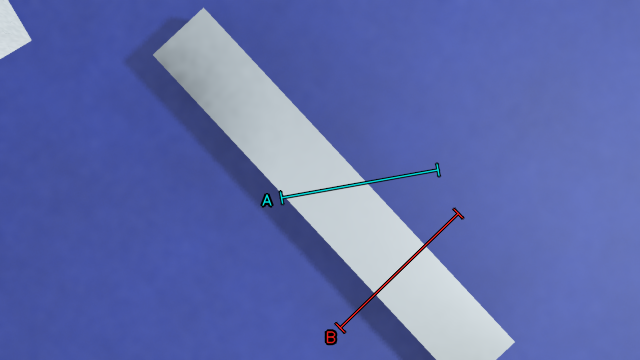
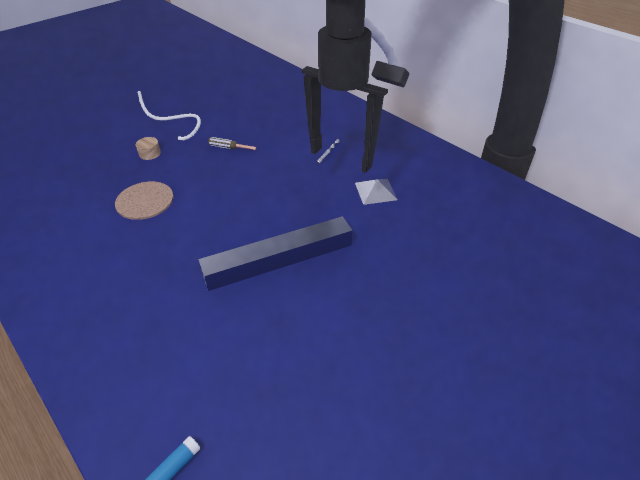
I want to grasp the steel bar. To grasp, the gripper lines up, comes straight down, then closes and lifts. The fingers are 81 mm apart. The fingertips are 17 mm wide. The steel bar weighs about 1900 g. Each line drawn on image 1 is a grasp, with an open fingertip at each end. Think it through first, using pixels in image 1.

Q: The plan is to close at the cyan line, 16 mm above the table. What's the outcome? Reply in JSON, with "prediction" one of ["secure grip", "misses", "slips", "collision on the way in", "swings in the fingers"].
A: Open fingertips: (281, 197) and (438, 169)
Way in: a finger hits the steel bar at (275, 179).
Answer: {"prediction": "collision on the way in"}
